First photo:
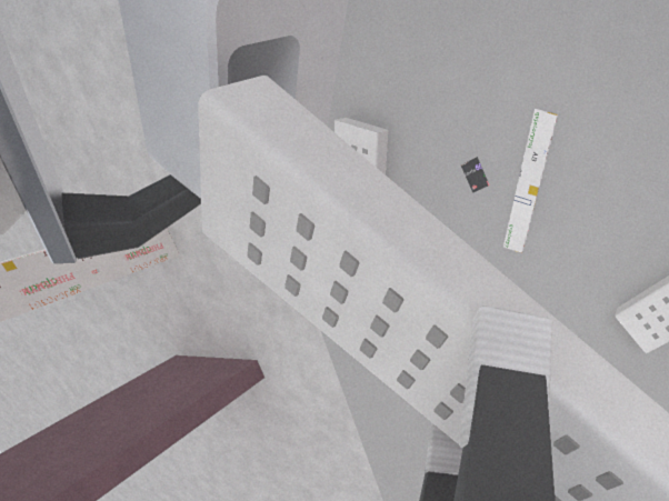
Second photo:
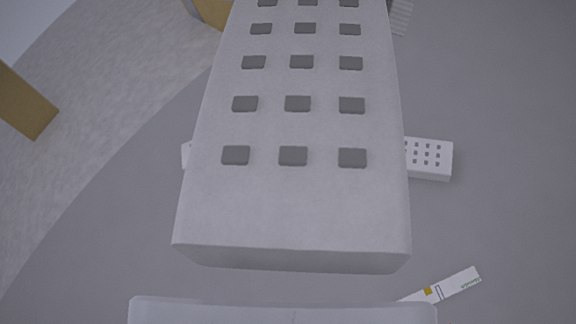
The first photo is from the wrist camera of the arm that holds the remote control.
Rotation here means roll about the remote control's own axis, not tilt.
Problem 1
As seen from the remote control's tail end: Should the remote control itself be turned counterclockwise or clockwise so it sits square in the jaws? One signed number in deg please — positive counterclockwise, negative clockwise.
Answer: 16.8

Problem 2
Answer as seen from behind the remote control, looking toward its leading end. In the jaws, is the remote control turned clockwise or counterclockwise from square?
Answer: clockwise
